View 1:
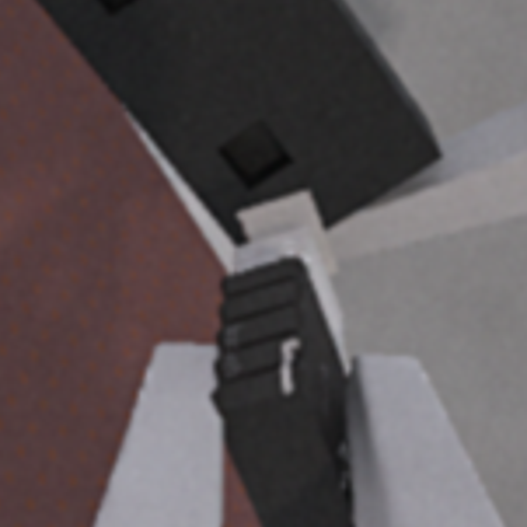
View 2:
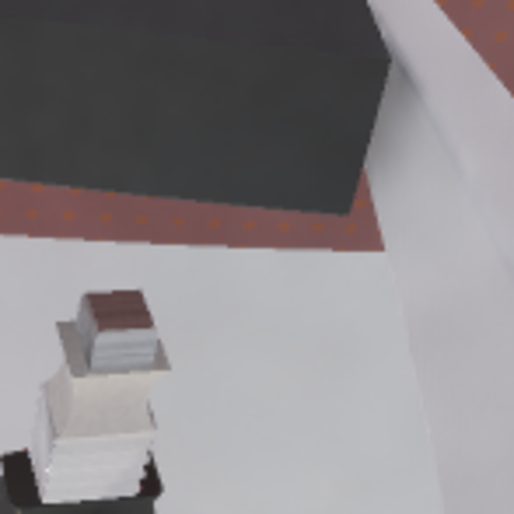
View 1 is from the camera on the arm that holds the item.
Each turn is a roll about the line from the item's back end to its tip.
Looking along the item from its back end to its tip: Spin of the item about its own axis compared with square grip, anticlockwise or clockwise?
Anticlockwise

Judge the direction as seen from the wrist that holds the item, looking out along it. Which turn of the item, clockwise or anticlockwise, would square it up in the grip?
Clockwise

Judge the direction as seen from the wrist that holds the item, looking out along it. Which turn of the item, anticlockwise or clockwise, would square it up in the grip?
Clockwise

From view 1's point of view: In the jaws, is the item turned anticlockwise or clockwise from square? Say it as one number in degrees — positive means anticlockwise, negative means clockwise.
24
